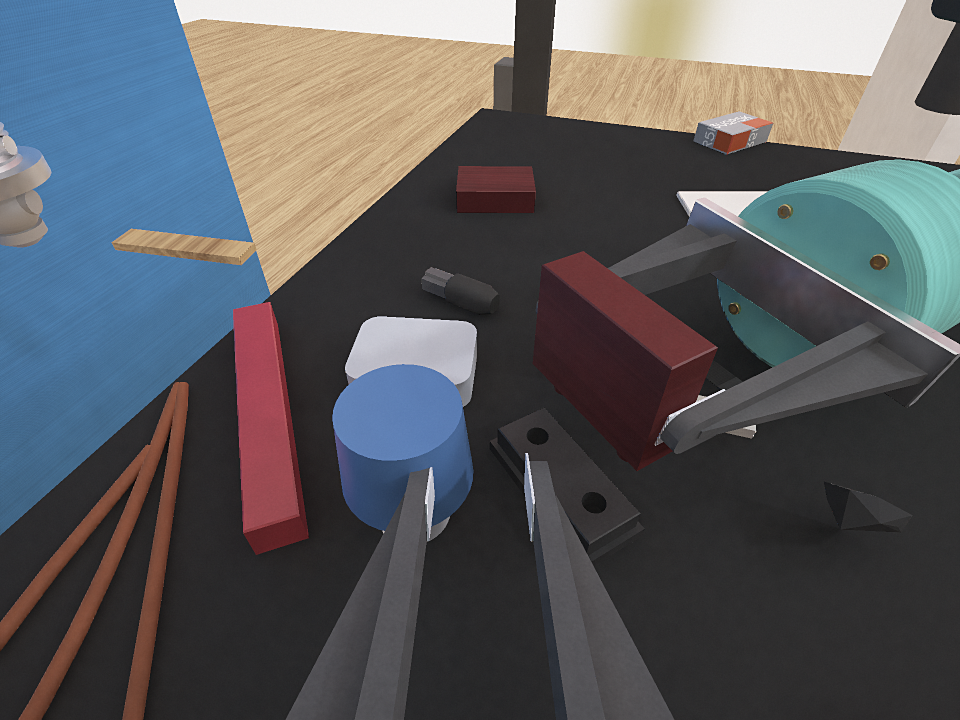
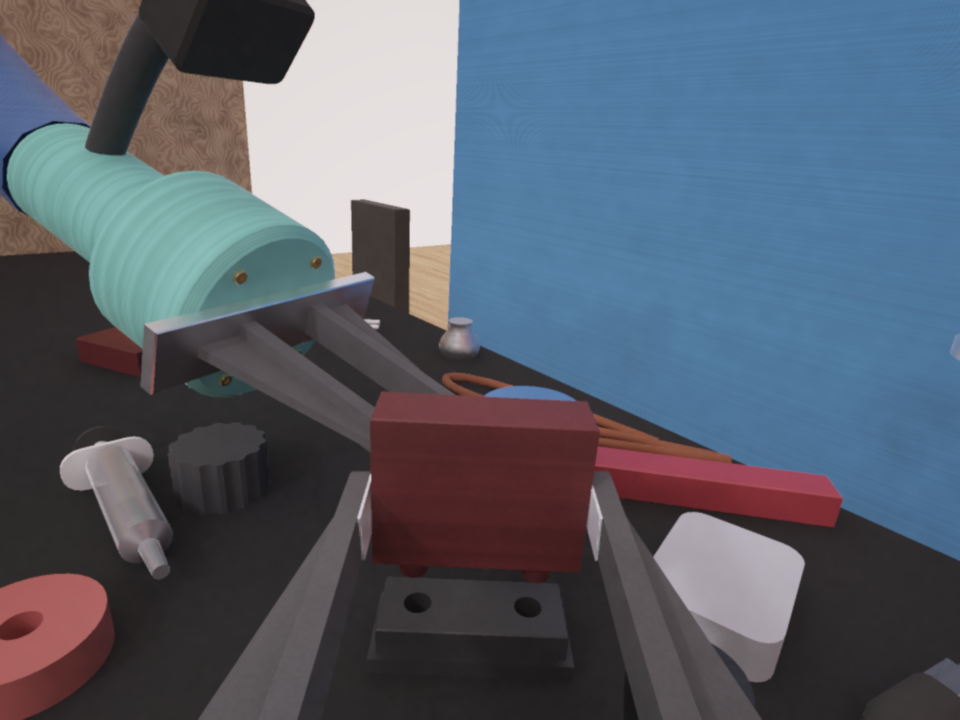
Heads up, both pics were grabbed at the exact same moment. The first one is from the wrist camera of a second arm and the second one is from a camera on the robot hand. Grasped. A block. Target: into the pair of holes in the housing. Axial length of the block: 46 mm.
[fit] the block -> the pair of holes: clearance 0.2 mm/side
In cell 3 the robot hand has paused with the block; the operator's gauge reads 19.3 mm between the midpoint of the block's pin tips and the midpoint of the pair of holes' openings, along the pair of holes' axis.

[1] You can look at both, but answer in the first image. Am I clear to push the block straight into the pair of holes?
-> No. Move the block 6.5 mm left and 6.5 mm toward the camera. Then push it straight in.
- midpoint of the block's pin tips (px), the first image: (594, 419)
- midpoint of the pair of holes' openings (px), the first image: (564, 467)
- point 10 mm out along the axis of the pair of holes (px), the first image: (567, 448)
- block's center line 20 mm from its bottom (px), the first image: (605, 373)
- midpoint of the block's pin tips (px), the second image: (474, 572)
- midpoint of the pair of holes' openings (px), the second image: (472, 604)
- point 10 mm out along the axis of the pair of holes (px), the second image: (474, 576)
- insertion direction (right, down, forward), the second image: [-0.05, 0.93, 0.35]
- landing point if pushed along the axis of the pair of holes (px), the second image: (471, 630)
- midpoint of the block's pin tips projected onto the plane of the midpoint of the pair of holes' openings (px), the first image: (586, 456)
